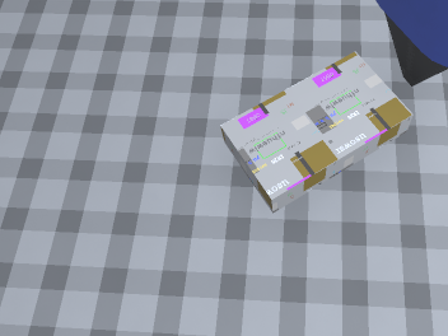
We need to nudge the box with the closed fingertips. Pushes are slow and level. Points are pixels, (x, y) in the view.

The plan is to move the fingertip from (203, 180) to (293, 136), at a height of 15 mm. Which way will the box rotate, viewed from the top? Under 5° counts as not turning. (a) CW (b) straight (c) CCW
b
